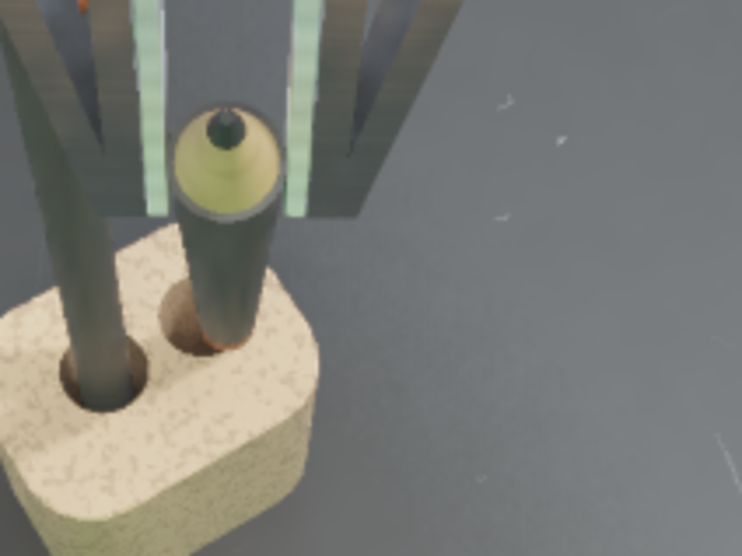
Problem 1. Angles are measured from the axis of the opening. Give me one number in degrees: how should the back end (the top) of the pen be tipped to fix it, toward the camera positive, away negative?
-17.4°
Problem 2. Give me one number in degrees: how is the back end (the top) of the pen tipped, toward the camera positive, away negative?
+17.4°
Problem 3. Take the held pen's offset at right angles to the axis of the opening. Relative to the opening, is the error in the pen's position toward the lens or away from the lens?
Toward the lens
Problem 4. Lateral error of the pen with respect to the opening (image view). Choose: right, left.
Right
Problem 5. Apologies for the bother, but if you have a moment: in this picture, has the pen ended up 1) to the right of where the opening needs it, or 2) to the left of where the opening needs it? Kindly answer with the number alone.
1
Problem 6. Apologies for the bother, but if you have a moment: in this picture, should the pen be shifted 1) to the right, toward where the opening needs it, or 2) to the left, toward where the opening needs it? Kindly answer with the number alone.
2
